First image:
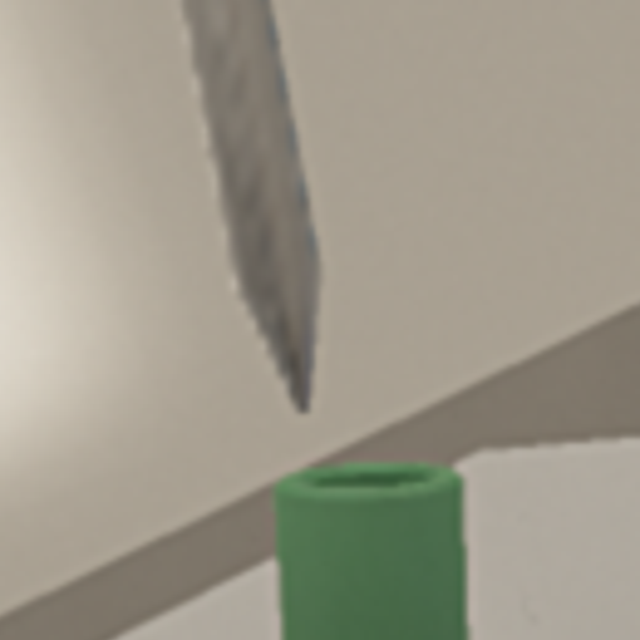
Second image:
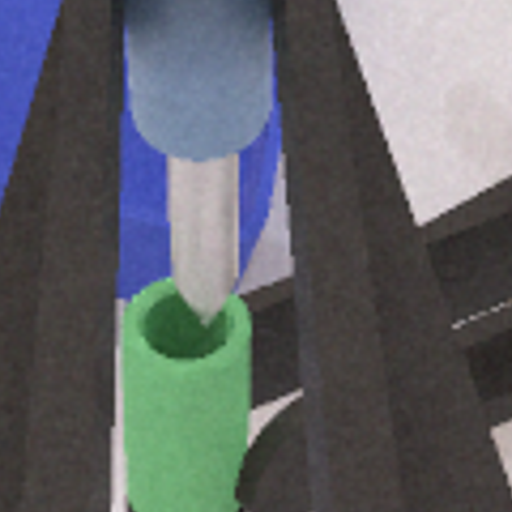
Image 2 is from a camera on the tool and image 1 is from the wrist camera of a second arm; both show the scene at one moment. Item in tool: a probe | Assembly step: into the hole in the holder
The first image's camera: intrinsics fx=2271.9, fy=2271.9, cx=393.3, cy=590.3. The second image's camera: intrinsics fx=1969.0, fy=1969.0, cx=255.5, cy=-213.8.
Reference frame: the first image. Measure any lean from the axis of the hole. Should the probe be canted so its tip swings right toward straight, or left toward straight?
Left

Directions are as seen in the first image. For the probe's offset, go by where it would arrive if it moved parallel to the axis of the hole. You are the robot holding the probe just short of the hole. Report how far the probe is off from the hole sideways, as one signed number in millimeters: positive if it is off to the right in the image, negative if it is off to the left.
-3.9 mm

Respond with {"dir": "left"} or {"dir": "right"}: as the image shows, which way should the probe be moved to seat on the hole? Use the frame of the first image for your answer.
{"dir": "right"}

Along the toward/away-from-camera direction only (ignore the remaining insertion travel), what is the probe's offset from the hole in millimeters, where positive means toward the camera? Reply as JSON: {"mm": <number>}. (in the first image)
{"mm": -0.8}

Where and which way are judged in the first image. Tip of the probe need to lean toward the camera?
No

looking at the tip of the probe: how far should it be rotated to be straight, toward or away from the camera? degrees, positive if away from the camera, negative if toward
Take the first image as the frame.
+8°

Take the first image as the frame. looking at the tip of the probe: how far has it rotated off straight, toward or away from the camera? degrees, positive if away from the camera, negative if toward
-8°
